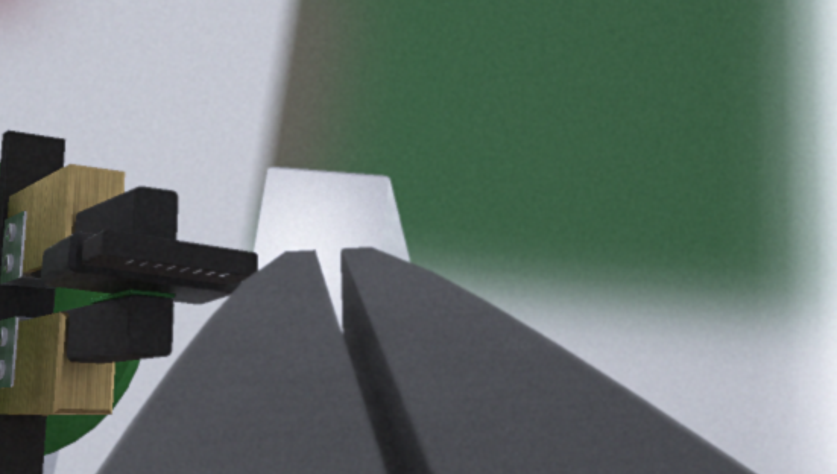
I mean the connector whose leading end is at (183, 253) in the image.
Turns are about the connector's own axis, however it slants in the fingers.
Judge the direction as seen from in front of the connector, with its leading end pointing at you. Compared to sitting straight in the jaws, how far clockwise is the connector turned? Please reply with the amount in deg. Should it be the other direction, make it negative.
3
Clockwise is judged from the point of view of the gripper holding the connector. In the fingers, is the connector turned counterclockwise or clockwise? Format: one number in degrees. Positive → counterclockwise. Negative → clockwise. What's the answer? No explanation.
3
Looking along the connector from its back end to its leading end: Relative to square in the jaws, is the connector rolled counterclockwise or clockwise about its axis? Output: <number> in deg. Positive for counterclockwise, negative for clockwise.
3
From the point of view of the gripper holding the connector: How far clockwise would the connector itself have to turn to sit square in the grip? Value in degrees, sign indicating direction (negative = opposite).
3
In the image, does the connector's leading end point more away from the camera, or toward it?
toward
